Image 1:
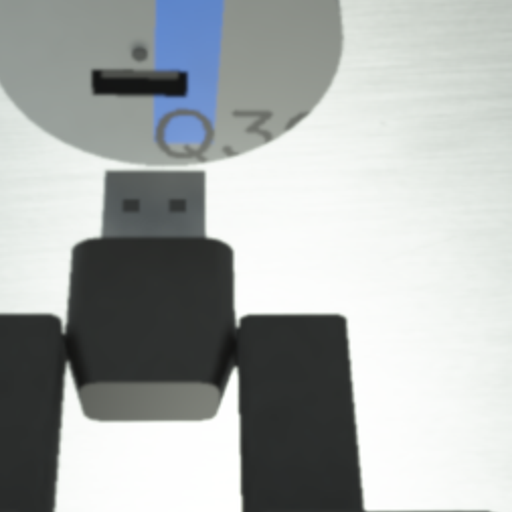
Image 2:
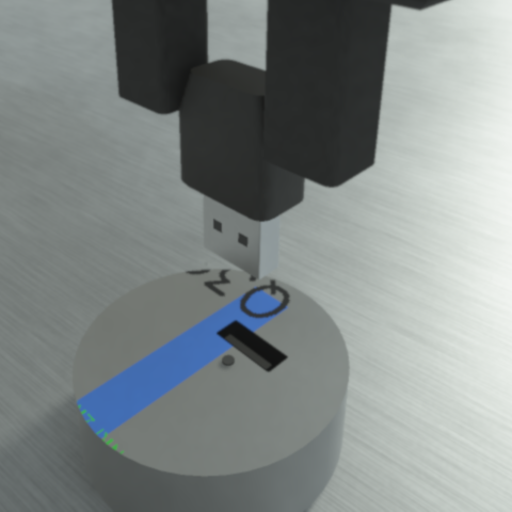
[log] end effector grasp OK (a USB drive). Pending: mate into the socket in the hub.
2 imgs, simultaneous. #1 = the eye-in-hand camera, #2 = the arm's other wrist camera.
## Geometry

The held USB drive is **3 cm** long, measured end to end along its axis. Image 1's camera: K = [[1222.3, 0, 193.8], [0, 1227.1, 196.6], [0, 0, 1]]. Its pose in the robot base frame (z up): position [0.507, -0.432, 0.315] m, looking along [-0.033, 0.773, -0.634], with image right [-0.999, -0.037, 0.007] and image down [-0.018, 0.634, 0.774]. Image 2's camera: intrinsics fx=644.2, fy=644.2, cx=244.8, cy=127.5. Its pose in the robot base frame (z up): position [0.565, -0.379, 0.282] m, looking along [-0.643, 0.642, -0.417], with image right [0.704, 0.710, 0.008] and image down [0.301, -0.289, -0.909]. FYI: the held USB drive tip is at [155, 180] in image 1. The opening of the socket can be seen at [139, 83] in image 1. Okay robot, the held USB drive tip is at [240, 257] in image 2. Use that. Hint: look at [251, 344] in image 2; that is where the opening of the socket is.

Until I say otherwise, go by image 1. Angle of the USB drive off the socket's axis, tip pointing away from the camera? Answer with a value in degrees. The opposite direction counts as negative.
0.0
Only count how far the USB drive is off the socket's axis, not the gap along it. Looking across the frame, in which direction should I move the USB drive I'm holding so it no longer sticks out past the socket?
To the left.
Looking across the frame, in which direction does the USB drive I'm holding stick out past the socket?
To the right.
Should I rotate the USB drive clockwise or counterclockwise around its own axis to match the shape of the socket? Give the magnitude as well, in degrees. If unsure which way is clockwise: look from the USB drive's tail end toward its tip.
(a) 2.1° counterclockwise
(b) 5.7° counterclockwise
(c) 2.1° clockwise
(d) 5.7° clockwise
c
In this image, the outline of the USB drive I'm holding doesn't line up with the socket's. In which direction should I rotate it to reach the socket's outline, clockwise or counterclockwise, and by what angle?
Clockwise, 2.1°.
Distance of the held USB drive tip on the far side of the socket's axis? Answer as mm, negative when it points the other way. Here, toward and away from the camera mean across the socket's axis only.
-1
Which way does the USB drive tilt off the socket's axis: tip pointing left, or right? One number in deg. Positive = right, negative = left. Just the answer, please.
+0.4
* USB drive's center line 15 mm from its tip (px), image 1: [152, 284]
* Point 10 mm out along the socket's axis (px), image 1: [138, 142]
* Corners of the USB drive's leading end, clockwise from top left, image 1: [104, 167], [206, 167], [206, 192], [106, 192]
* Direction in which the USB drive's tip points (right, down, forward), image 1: [0.00, -0.77, 0.63]
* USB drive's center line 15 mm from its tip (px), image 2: [241, 172]
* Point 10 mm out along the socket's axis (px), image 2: [252, 296]
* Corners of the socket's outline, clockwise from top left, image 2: [215, 333], [235, 319], [289, 357], [268, 373]
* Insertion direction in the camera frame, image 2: [-0.01, 0.91, 0.42]
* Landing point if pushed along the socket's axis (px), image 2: [239, 339]
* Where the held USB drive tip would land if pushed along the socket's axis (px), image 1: [157, 80]
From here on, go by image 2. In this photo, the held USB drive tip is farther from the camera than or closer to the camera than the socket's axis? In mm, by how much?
1 mm farther
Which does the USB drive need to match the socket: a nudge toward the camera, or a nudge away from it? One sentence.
It needs a nudge toward the camera.
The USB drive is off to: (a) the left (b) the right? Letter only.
a
